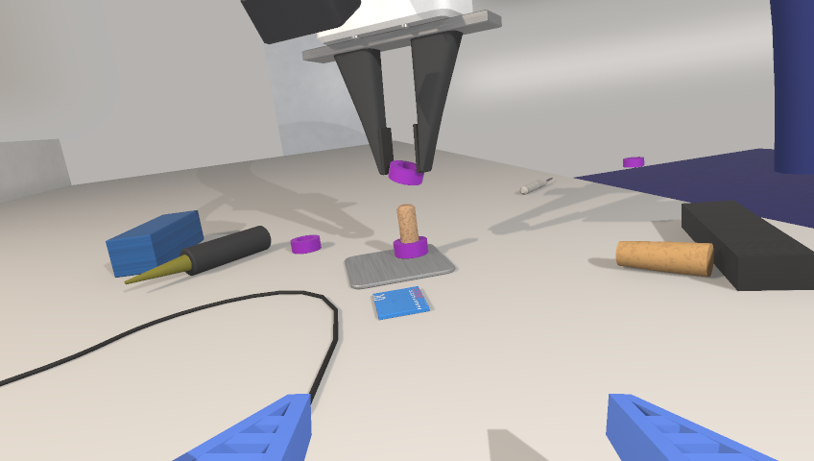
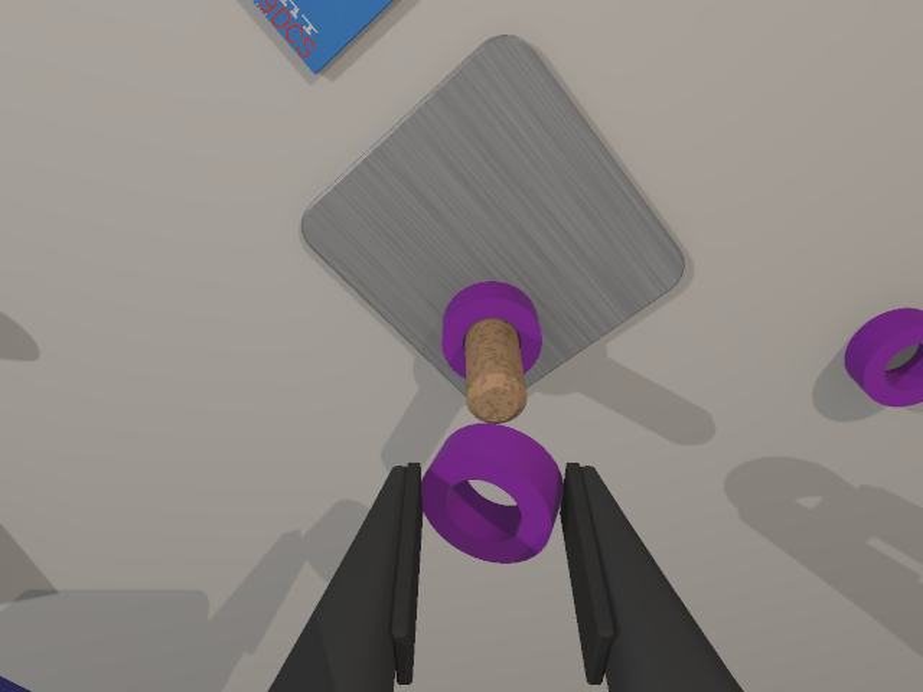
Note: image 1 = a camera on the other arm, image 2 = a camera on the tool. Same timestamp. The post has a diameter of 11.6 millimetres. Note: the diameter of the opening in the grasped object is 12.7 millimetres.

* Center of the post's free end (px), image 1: [405, 205]
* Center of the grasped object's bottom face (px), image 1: [405, 179]
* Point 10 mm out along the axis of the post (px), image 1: [403, 189]
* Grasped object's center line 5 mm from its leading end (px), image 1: [406, 171]
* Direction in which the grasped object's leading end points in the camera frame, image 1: [-0.18, 0.90, 0.39]
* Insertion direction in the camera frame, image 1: [0.13, 0.97, 0.22]
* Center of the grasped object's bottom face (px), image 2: [500, 476]
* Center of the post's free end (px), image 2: [497, 405]
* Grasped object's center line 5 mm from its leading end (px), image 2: [490, 495]
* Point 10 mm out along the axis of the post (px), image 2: [500, 438]
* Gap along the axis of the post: 15.7 mm
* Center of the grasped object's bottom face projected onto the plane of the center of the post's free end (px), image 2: [495, 419]
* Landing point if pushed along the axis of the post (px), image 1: [408, 204]
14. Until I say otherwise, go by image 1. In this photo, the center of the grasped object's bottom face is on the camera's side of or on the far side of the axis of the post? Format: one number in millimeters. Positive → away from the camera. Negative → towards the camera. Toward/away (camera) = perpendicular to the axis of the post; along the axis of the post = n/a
2.8
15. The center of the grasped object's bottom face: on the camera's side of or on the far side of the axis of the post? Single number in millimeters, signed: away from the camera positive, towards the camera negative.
2.8
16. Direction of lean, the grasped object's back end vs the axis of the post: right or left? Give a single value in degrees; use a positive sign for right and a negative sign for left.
17.4
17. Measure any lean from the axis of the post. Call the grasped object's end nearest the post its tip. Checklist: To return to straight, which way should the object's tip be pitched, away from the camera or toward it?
The tip should be pitched 11.0° toward the camera.
